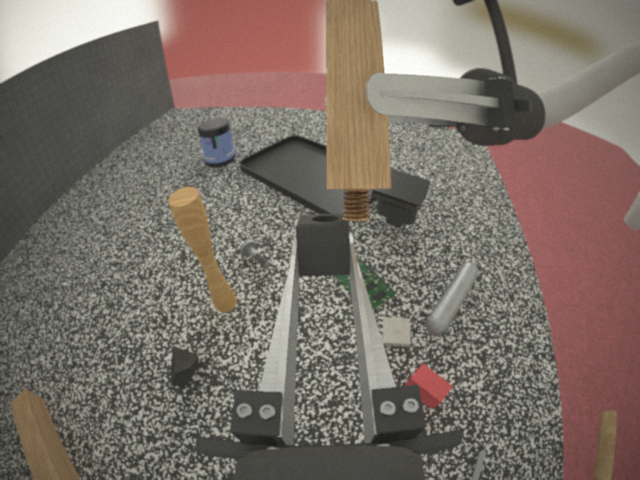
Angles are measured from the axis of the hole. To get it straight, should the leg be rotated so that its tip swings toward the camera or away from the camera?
Away from the camera

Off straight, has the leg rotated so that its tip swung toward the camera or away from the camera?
Toward the camera

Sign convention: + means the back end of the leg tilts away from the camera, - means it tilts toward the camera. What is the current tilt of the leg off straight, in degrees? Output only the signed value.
+6

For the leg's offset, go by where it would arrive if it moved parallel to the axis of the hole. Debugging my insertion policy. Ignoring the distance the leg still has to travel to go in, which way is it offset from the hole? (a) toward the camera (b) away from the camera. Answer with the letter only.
a

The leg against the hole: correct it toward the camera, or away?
away

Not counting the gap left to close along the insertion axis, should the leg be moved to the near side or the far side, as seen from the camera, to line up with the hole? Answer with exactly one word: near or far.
far

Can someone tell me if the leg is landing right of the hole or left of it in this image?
It's landing right of it.

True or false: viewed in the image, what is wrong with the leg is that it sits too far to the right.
True
